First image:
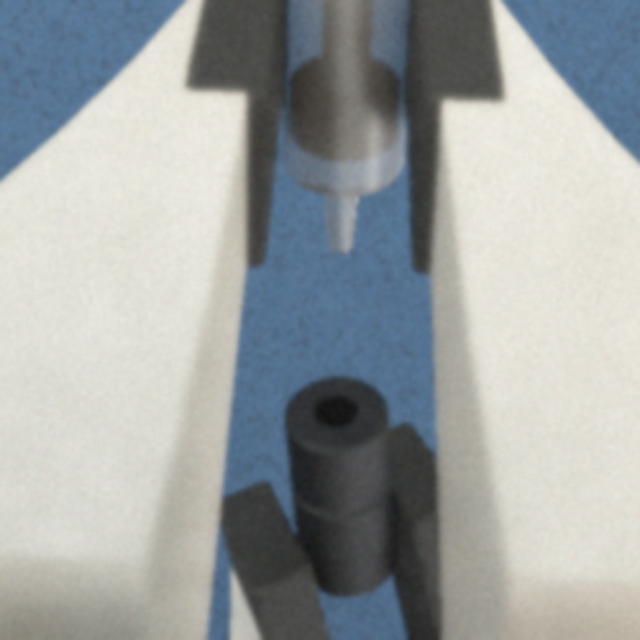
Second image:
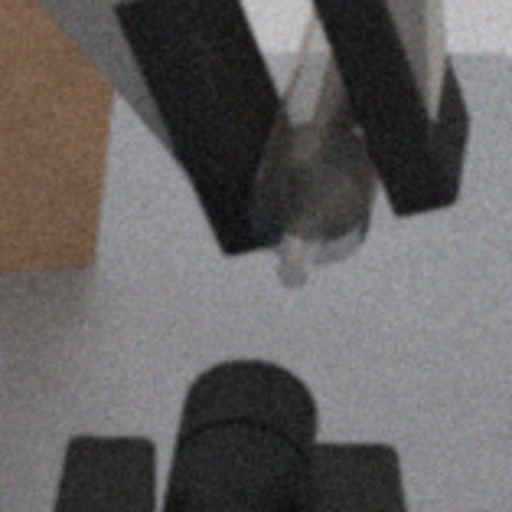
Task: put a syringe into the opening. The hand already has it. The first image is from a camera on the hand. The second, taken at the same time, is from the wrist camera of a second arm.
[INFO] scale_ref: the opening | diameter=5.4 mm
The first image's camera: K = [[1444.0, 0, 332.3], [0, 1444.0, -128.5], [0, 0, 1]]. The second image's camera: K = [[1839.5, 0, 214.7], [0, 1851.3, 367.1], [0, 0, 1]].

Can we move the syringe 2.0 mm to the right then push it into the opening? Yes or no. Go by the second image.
No. That move goes the wrong way. Tilt the syringe's tail end 4.2° to the left and 4.0° further from the camera, pivoting on its tip. Shift the syringe 2.0 mm to the left. Then push it straight in.
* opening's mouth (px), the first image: (335, 411)
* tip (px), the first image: (339, 244)
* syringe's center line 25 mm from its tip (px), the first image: (346, 54)
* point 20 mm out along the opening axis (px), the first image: (324, 274)
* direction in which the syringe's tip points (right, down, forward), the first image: [-0.03, 0.91, 0.41]
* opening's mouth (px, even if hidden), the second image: (250, 412)
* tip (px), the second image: (292, 276)
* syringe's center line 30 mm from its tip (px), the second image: (332, 129)
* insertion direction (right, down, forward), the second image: [-0.11, 0.56, -0.82]
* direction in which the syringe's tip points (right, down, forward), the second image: [-0.19, 0.60, -0.78]
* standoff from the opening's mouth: 23.8 mm
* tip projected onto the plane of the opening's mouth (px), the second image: (272, 411)
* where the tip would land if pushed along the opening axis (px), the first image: (352, 408)
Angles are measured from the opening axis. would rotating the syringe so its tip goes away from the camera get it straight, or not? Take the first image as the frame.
no
